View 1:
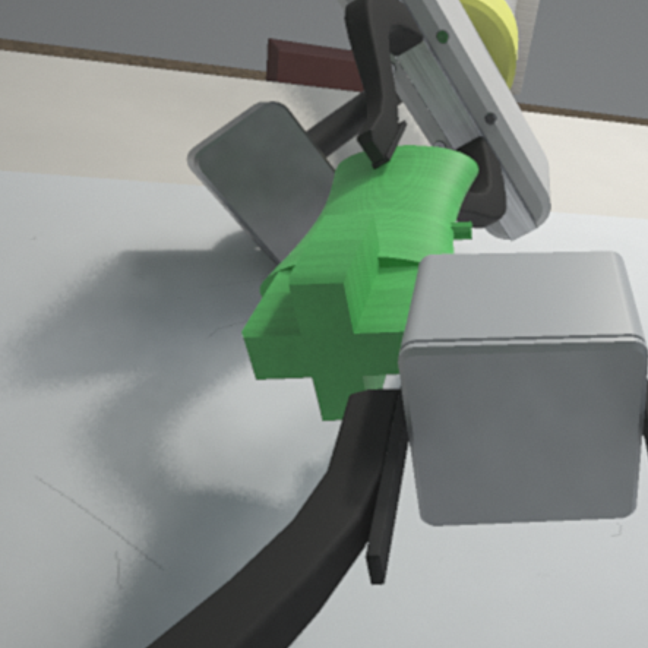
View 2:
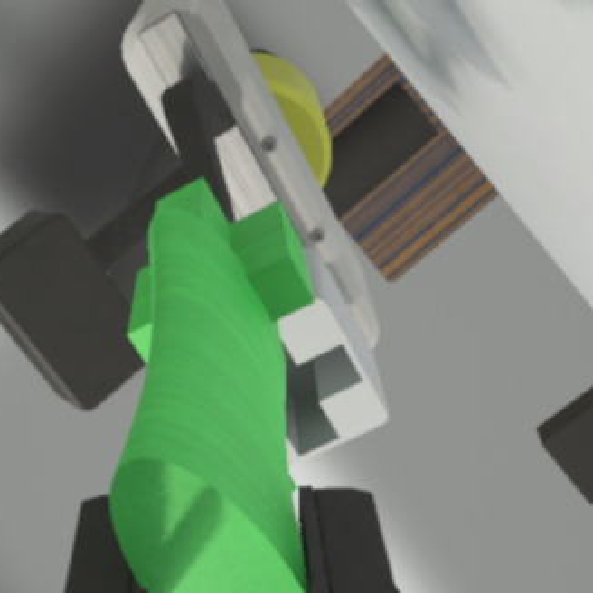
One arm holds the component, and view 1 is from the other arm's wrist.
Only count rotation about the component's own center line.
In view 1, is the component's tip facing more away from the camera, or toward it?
toward

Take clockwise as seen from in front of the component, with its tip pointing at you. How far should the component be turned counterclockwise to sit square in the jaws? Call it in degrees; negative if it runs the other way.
27

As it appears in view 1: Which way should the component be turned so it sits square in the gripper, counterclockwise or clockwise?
counterclockwise

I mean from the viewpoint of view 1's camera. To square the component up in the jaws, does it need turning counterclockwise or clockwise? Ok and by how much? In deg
27° counterclockwise
